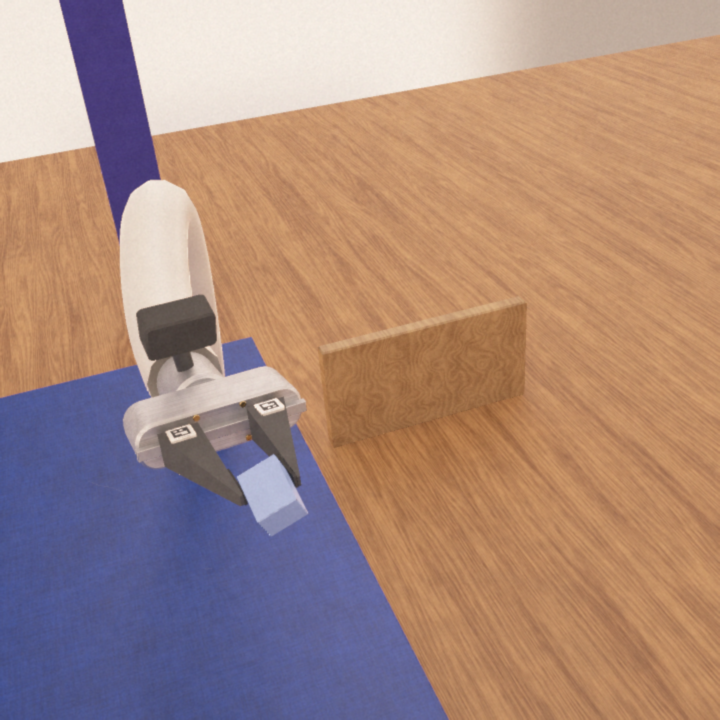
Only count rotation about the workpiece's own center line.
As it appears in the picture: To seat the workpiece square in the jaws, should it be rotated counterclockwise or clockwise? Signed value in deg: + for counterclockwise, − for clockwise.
-23

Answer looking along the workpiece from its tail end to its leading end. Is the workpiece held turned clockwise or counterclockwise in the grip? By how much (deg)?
Clockwise, 23°

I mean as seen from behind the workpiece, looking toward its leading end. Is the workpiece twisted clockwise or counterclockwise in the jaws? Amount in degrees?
Clockwise, 23°
